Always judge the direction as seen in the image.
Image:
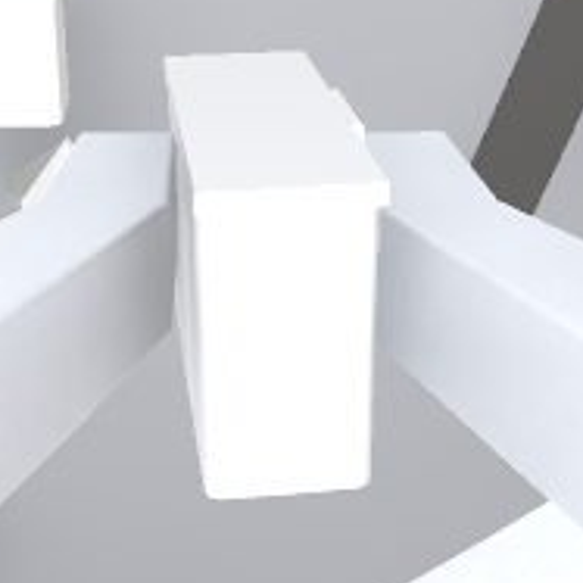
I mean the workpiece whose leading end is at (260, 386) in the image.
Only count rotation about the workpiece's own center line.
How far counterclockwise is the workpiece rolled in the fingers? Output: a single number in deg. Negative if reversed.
6.1

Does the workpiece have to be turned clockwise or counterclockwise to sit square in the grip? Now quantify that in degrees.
Clockwise, 6.1°
